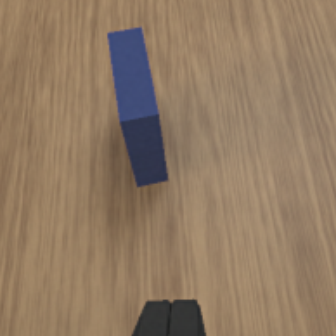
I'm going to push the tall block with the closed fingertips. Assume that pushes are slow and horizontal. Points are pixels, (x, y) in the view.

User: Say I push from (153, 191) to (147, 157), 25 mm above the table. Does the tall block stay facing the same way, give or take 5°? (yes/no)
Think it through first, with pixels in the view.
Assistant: In the view, it goes mostly up.
The center of mass is at (139, 110). Projected to the push's height, it's at (142, 125).
The push's line passes through the center of mass.
Pushing up, through the center of mass, slides it with almost no turn.
Answer: yes
